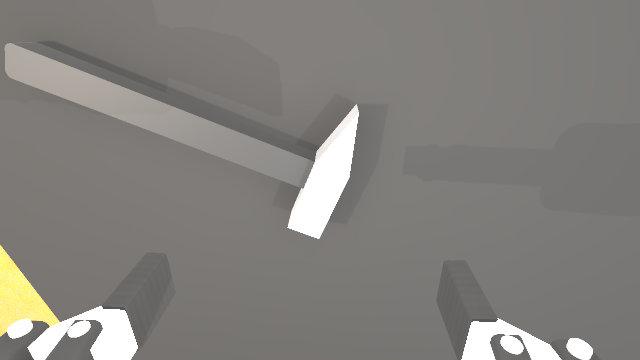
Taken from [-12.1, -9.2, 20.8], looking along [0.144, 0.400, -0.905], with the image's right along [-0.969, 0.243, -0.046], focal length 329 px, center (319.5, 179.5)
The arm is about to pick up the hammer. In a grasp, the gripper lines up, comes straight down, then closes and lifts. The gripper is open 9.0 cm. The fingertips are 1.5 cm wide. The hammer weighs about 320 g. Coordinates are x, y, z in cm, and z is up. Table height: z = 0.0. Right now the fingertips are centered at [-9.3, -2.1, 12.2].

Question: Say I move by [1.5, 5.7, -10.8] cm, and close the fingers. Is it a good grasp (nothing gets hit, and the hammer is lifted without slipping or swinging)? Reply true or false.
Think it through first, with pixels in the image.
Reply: Open fingertips: [255, 235] and [381, 238]
Their height above the table: 1.4 cm
Way in: clear.
The fingers overlap it by 0.9 cm from their tips.
They meet a corner or a slope.
That's too steep for friction to hold.
Answer: false

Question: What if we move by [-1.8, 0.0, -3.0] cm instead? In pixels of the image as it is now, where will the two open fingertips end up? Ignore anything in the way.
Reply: [243, 217] and [463, 222]

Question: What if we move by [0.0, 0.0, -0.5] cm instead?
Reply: [178, 263] and [434, 270]

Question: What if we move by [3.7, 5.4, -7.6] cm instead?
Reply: [209, 267] and [351, 271]

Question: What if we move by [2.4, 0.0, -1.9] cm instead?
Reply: [140, 250] and [363, 256]

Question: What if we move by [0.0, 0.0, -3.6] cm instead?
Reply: [209, 218] and [415, 222]

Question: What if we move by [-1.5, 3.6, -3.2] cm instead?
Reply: [264, 281] and [461, 287]

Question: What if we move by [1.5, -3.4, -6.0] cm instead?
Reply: [170, 137] and [361, 139]
